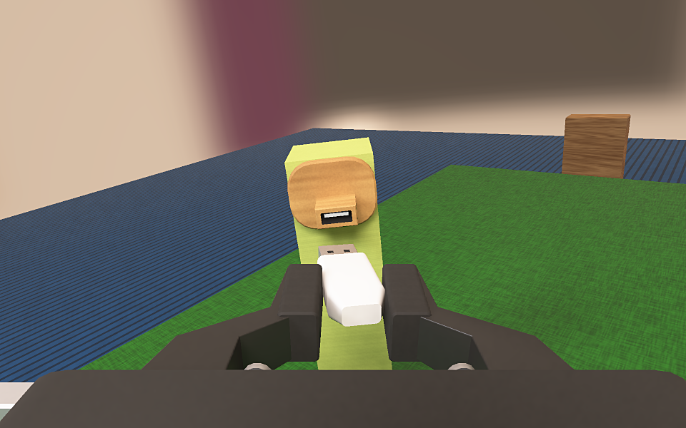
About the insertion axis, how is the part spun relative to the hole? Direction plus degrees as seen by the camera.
CW 6°

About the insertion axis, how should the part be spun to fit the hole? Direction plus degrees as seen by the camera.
CCW 6°

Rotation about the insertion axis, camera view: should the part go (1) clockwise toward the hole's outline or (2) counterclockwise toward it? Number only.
2

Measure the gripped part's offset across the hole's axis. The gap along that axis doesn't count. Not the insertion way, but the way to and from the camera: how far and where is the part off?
1.2 mm too far from the camera

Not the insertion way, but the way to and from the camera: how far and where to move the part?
1.2 mm closer to the camera

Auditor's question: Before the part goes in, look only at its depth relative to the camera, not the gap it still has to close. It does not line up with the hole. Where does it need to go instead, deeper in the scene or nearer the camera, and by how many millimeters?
Nearer the camera, 1.2 mm

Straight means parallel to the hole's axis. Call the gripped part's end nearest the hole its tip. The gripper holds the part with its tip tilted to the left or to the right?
The tip is tilted to the left.

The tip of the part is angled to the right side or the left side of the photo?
It is angled to the left side.

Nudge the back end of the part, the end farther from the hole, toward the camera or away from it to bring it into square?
Away from it

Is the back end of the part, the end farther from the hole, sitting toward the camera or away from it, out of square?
Toward the camera

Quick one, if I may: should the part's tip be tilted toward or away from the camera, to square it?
Toward
